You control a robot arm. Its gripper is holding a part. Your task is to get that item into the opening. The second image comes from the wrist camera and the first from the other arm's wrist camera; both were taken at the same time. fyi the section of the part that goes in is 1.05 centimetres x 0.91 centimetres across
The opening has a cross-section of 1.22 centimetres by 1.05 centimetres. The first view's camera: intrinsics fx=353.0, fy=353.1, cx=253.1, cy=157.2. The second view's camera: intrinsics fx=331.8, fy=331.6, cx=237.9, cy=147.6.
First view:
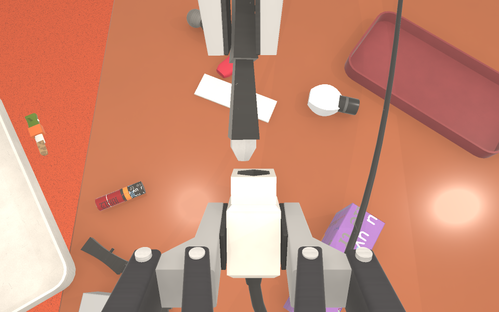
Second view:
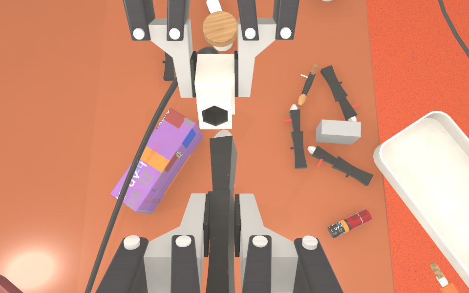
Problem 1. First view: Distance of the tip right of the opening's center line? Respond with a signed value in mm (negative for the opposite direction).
-4

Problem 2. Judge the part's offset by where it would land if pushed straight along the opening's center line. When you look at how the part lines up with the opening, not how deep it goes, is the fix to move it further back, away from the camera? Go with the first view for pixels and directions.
No

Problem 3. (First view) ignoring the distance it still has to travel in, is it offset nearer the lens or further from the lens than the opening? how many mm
further from the lens, 7 mm

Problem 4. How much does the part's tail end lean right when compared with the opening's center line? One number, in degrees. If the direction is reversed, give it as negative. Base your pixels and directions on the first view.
0

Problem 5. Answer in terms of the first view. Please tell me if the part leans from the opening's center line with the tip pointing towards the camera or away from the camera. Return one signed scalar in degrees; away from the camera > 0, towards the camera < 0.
0

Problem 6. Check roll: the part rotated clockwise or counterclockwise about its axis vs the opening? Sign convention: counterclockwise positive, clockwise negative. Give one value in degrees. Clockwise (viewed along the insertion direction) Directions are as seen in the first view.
10

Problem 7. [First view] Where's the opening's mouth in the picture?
(253, 172)

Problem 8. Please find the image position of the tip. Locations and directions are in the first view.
(243, 160)

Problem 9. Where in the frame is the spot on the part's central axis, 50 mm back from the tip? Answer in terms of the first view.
(242, 23)

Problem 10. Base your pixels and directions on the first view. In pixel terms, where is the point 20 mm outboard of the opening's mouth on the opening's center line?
(253, 116)

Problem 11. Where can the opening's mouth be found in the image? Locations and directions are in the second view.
(215, 116)

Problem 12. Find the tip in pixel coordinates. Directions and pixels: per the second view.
(224, 132)

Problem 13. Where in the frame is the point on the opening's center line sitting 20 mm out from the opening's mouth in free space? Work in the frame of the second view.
(213, 149)

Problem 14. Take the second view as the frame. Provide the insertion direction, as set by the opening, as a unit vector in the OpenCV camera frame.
[-0.02, -0.77, 0.64]

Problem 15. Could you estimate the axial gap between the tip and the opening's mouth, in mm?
3 mm

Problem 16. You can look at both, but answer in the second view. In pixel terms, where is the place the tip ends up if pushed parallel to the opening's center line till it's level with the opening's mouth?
(224, 127)

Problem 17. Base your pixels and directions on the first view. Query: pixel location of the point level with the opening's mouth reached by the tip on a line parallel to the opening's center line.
(243, 169)

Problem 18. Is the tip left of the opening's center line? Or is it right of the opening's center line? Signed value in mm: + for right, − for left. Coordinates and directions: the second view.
4

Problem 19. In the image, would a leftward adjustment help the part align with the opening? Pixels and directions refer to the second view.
Yes
